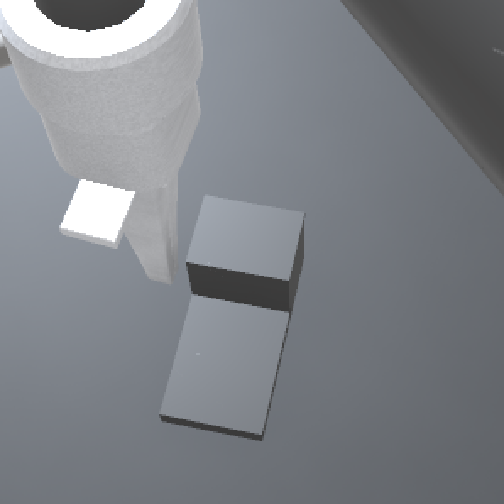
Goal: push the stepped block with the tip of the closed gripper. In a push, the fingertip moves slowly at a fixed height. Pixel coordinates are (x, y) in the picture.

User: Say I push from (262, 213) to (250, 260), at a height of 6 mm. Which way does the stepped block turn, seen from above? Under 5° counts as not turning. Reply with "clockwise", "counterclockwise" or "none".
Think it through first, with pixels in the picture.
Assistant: In the picture, it goes mostly down.
The center of mass is at (242, 288). Projected to the push's height, it's at (243, 298).
The push's line passes through the center of mass.
Pushing down, through the center of mass, slides it with almost no turn.
Answer: none
